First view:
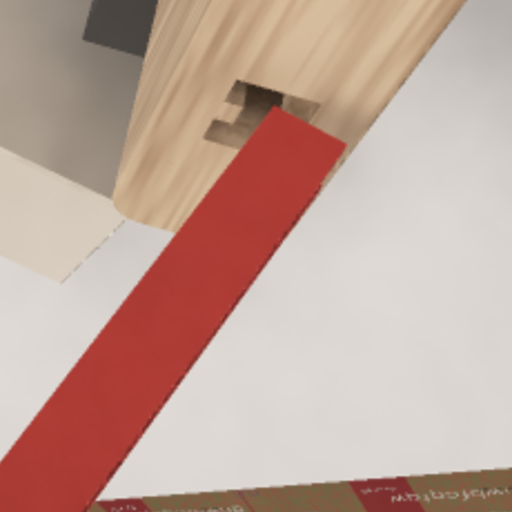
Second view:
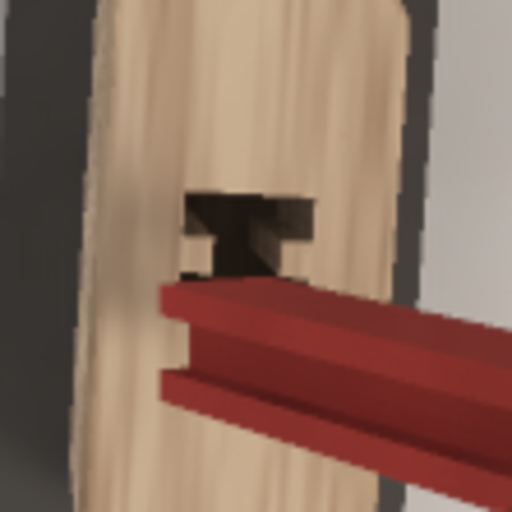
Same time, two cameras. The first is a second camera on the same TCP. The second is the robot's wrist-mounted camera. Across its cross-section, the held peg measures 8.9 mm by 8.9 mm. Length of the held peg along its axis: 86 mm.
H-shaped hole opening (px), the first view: (260,122)
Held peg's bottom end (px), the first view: (295,151)
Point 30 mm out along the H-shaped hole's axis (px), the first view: (222,328)
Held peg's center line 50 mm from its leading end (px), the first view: (60,466)
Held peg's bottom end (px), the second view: (212,337)
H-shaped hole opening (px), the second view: (246,257)
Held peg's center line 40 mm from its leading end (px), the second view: (477,410)
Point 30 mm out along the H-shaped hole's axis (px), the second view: (282,297)
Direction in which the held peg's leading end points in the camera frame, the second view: [-0.60, -0.08, 0.79]
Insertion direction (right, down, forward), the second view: [-0.28, -0.08, 0.96]
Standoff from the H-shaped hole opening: 8.4 mm
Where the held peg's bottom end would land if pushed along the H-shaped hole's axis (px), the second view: (205,324)
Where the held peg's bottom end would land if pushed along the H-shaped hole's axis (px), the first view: (305,95)
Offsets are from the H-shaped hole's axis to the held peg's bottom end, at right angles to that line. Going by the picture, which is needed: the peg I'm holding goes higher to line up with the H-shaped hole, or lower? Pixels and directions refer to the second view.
higher
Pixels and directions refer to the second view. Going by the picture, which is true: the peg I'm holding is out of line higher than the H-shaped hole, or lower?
lower
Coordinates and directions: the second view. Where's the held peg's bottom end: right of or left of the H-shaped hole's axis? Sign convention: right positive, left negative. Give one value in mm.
-3.3
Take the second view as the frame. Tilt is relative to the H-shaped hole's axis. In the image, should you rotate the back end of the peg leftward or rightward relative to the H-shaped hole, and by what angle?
Leftward, 21°
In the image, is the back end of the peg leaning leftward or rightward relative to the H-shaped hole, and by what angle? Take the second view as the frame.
Rightward, 21°
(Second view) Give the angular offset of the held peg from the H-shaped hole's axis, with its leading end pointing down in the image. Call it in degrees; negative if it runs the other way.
-1
